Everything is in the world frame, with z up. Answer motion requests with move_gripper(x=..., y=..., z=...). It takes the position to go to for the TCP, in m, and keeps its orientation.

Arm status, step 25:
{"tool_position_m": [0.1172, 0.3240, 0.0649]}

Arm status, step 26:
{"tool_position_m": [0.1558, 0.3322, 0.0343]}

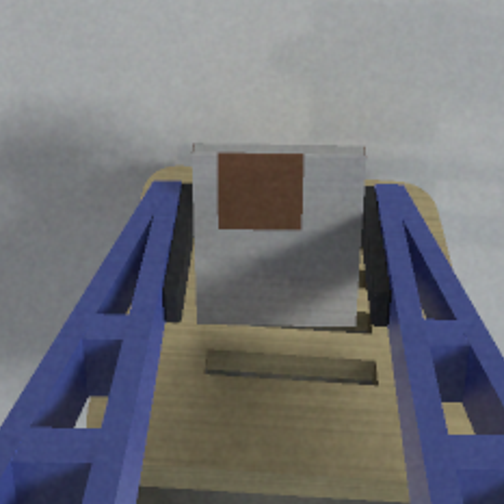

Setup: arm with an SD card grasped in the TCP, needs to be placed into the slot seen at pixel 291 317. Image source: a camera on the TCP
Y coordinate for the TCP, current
0.3322 m
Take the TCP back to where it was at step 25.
move_gripper(x=0.1172, y=0.3240, z=0.0649)
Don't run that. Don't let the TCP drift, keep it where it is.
move_gripper(x=0.1558, y=0.3322, z=0.0343)
